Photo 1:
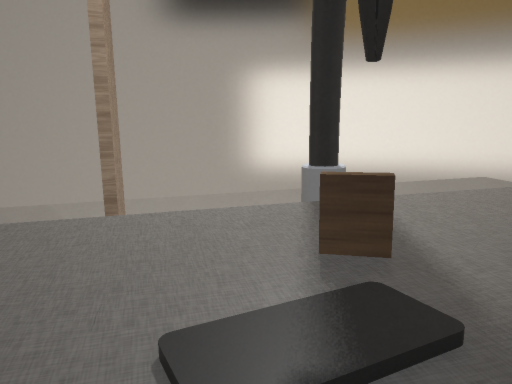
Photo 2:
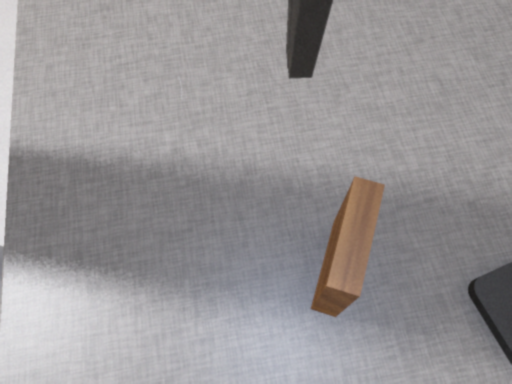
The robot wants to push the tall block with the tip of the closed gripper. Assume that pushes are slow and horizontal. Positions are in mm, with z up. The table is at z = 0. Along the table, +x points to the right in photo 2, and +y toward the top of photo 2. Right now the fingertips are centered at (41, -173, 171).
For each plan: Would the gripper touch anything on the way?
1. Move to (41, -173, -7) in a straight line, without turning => Yes
